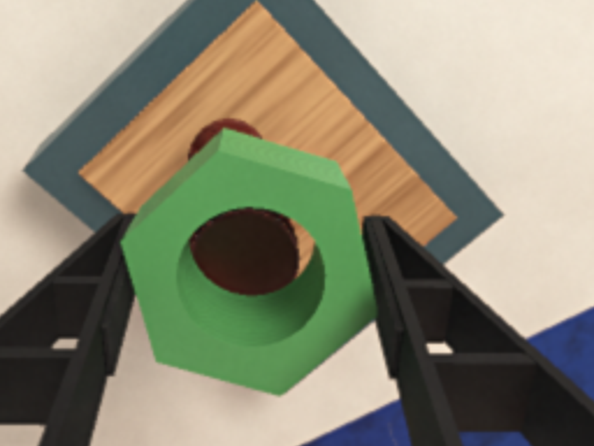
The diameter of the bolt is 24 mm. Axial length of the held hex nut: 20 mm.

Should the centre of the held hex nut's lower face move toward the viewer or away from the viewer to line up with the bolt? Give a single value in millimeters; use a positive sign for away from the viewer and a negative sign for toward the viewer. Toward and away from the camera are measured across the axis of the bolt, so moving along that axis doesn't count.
8.0
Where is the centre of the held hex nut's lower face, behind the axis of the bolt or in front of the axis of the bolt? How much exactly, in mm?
In front, 8.0 mm
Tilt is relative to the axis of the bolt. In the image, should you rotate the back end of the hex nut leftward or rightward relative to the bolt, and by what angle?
Rightward, 4°
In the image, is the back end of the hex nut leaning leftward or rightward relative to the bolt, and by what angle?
Leftward, 4°
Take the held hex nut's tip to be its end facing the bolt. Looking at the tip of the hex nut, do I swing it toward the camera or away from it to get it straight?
Toward
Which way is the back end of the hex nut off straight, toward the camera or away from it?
Toward the camera, by 8°.
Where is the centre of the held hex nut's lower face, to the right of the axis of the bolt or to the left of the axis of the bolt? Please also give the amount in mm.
Right, 2.2 mm
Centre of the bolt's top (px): [244, 264]
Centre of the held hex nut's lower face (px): [251, 237]
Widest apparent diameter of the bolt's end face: 106 px
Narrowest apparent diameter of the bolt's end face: 93 px
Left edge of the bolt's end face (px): [192, 273]
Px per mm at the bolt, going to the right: 4.9
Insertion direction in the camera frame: [-0.07, -0.33, 0.94]
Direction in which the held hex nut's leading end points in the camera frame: [0.02, -0.21, 0.98]
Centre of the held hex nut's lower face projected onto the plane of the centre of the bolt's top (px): [249, 227]
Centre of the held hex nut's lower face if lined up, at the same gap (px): [246, 274]
